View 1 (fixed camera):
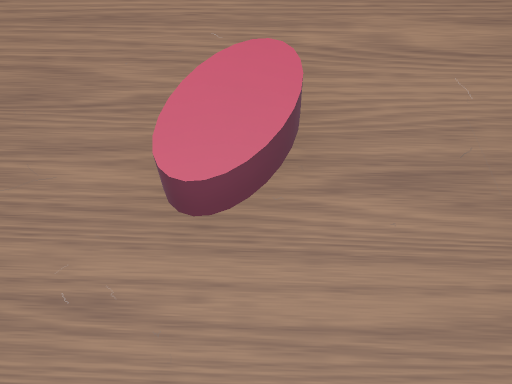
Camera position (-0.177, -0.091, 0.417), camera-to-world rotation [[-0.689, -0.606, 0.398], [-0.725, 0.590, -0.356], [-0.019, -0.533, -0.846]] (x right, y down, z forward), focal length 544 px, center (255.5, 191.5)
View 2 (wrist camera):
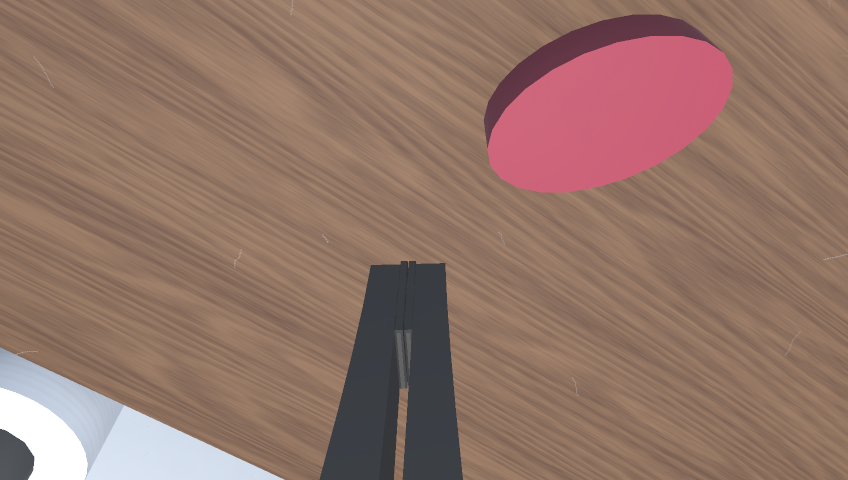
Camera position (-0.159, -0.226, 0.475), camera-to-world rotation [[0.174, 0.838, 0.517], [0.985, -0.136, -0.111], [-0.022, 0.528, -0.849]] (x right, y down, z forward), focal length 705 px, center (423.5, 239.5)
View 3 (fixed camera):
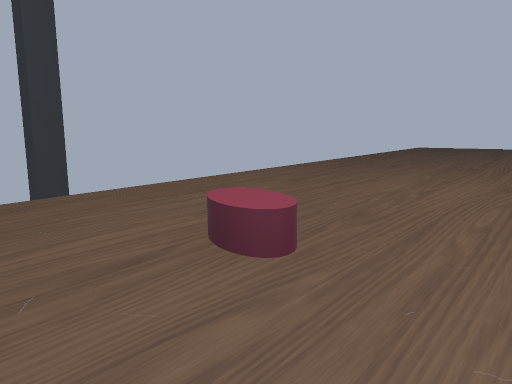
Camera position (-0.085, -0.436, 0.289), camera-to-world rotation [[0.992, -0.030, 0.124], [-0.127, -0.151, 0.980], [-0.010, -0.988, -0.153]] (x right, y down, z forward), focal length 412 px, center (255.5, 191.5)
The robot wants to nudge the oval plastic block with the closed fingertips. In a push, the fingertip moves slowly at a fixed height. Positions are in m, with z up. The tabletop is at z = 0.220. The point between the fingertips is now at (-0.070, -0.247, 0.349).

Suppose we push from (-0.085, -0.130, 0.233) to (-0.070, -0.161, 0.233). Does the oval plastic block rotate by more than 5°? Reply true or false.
false
